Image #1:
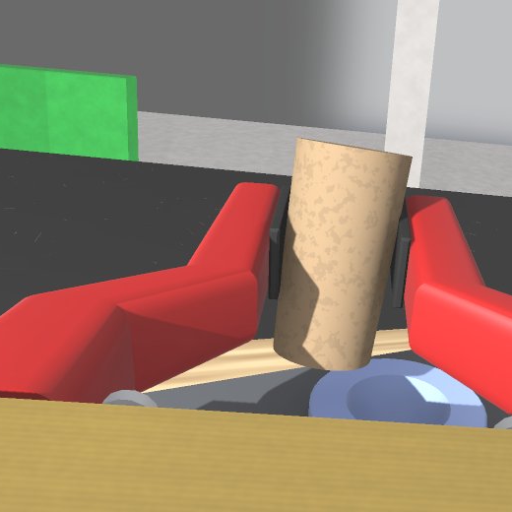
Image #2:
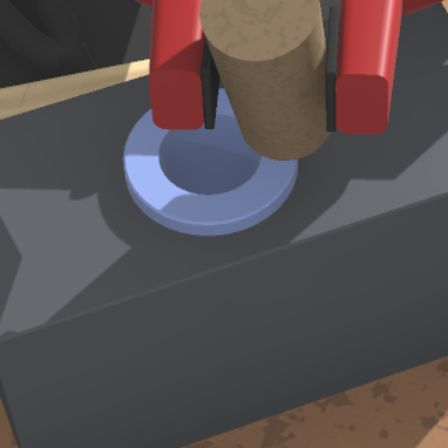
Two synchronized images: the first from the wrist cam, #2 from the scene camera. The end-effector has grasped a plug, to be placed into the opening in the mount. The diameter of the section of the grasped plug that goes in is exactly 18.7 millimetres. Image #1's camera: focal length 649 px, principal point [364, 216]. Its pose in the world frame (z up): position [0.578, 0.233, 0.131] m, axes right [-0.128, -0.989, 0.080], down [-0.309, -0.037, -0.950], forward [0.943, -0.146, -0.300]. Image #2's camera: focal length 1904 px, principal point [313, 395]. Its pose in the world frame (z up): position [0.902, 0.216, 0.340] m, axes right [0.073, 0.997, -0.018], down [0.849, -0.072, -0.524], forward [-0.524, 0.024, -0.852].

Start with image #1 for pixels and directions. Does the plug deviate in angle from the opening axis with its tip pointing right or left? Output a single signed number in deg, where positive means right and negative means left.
-4

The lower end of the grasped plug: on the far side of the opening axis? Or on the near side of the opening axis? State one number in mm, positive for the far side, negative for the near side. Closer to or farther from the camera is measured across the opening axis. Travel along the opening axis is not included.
-1.5

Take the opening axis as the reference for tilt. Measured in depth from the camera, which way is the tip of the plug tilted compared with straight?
Toward the camera

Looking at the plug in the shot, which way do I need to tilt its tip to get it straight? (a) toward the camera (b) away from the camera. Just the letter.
b
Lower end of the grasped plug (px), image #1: [321, 351]
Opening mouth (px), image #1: [398, 402]
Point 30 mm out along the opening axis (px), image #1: [415, 248]
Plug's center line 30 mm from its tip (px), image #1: [349, 183]
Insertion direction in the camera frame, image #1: [-0.08, 0.95, 0.30]
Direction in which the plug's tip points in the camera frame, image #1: [-0.16, 0.98, 0.12]
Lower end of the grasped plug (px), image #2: [287, 118]
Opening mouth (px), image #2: [210, 153]
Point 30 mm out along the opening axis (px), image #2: [199, 43]
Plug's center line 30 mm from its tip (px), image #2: [264, 28]
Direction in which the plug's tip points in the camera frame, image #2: [0.11, 0.36, 0.93]
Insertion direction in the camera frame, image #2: [0.02, 0.52, 0.85]
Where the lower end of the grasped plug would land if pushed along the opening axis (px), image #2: [288, 152]
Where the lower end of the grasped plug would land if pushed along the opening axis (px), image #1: [318, 400]
